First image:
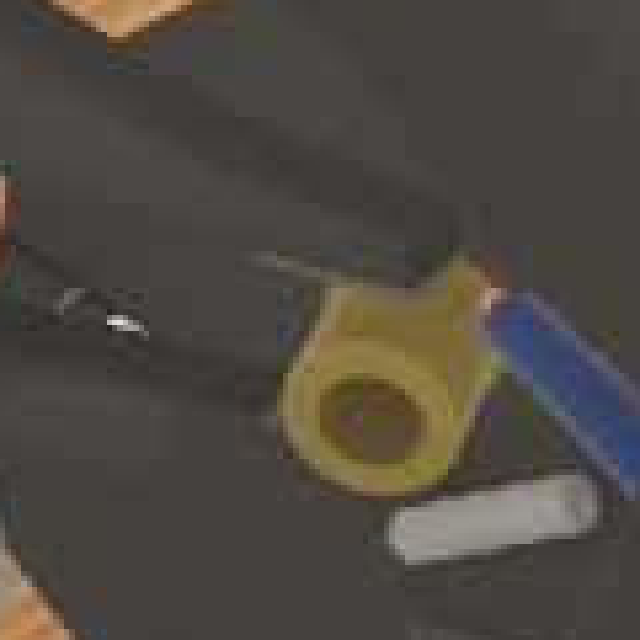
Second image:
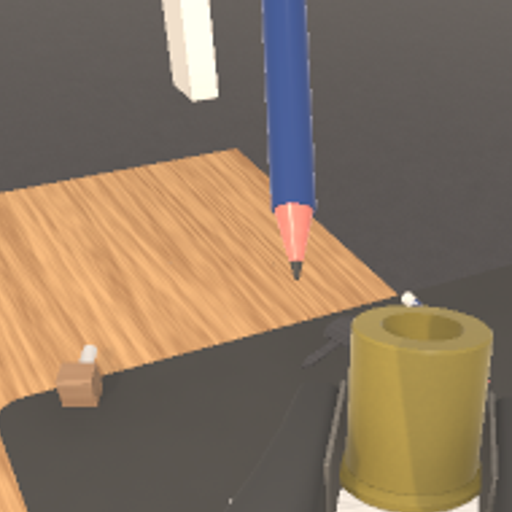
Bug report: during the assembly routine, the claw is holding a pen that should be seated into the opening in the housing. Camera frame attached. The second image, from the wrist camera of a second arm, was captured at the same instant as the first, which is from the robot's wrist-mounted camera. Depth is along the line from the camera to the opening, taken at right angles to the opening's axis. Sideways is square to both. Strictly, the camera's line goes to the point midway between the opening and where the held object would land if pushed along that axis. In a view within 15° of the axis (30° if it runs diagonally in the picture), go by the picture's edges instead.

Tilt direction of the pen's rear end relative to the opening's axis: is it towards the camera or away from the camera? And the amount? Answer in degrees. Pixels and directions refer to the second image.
Away, 30°
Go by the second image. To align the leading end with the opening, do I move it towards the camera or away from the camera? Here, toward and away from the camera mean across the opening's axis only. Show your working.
The second image: leading end at [297, 279], opening at [422, 326]
The first image: leading end at [481, 288], opening at [371, 421]
Let g be the gap along the axis, d the offset away from the second image's camera, and s the offset to the right in the second image
s ≈ -19.2 mm
In the second image it looks 5.6 mm out along the axis: 0.95 g + 0.32 d + 0.03 s = 5.6
In the first image it looks 4.0 mm across the axis (right is positive): 0.89 d + 0.45 s = 4.0
Solving: g = 1.7 mm, d = 14.2 mm
Final answer: Towards
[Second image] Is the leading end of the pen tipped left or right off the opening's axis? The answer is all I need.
Right
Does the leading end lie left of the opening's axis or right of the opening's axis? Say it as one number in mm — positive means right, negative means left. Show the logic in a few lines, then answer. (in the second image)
Leading end at [297, 279], opening at [422, 326]
Gap along the axis ≈ 1.7 mm
Pushed straight in, it lands at [296, 290]
Its miss has a component of 127.3 px left
Scale that way ≈ 6.62 px/mm
Offset = 127.3 / 6.62 = 19.2 mm
Final answer: -19.2
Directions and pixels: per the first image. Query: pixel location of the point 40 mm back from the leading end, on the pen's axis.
[625, 433]
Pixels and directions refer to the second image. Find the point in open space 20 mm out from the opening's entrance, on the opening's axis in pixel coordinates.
[434, 185]
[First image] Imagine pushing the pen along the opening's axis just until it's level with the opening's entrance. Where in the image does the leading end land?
[484, 282]
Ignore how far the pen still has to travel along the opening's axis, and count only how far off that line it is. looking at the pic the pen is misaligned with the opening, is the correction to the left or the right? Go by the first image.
to the left
